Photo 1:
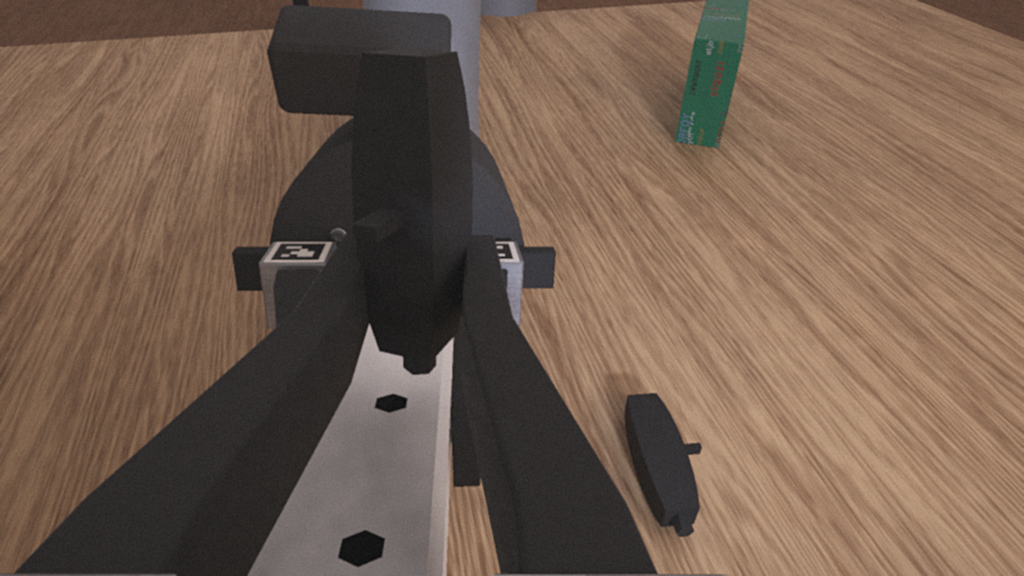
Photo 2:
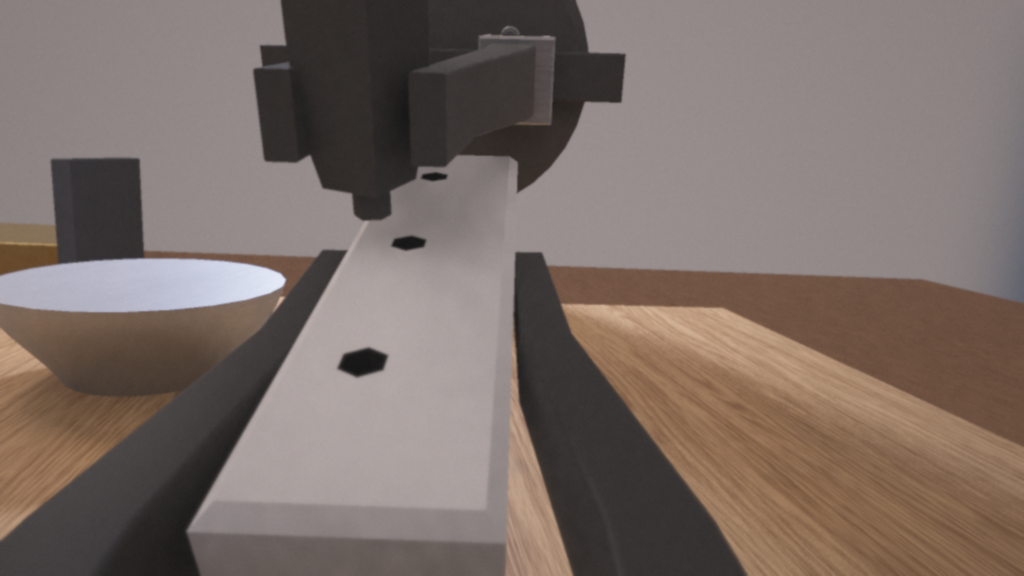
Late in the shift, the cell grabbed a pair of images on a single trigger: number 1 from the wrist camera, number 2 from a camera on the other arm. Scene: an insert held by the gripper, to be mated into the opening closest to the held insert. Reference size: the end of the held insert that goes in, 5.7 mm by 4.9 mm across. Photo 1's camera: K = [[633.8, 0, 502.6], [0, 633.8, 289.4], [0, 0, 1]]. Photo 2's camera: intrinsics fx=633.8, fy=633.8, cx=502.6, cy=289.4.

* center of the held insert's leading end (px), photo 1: (420, 367)
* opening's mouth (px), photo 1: (391, 402)
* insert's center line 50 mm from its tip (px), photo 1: (411, 54)
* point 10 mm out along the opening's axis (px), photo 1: (389, 350)
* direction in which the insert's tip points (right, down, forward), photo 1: [-0.03, 0.91, 0.42]
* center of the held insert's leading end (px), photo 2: (372, 215)
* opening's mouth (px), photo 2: (408, 242)
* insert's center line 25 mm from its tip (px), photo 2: (360, 37)
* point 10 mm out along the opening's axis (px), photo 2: (405, 182)
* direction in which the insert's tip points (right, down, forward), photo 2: [-0.02, 0.90, 0.44]
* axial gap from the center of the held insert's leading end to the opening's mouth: 0.0055 m
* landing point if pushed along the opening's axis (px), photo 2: (375, 248)
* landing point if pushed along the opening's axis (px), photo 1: (420, 395)
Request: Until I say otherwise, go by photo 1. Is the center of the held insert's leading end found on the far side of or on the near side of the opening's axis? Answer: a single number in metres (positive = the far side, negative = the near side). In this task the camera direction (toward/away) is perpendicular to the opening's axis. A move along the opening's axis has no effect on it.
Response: +0.0020
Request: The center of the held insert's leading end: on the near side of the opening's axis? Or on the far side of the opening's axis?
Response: far side
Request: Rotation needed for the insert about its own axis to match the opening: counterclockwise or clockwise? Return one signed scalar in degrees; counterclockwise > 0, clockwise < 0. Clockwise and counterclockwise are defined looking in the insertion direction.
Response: +23
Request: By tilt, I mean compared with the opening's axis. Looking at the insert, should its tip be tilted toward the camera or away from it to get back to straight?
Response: toward
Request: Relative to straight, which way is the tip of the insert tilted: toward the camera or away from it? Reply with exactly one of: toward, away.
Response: away
